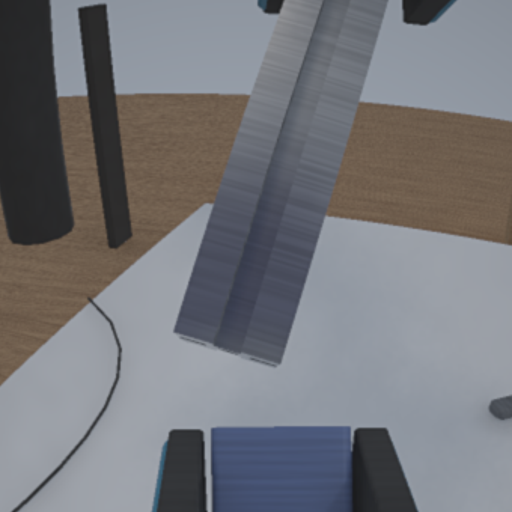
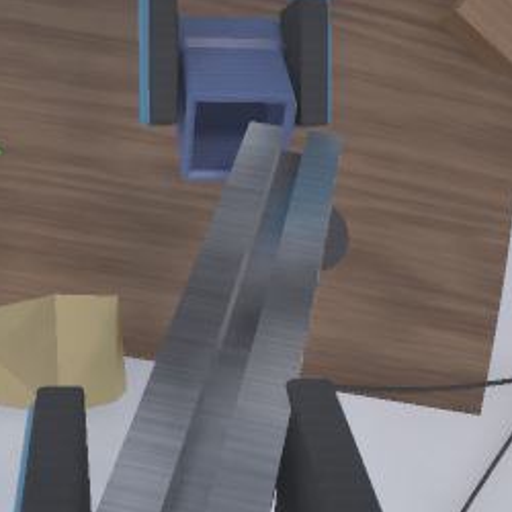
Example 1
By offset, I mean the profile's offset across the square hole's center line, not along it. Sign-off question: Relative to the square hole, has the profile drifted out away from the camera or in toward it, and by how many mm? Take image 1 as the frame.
In toward the camera, 4.8 mm

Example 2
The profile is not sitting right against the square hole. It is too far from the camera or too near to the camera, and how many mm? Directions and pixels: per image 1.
Too near to the camera, by 4.8 mm.

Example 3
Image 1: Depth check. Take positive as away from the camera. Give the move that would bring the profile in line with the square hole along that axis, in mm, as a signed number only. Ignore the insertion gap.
+4.8

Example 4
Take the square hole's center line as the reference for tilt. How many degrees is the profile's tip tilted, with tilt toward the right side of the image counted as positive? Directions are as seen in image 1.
-18°

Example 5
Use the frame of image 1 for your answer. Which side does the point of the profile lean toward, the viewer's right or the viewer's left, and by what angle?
The viewer's left, 18°

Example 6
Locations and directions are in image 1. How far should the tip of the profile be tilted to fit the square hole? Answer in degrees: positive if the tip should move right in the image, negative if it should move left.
+18°

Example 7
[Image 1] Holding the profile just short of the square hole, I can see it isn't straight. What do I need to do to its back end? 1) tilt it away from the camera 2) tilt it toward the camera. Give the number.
1

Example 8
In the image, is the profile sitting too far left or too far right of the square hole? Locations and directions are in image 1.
Left

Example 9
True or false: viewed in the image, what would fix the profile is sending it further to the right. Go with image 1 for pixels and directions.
True

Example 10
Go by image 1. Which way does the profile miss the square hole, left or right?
left
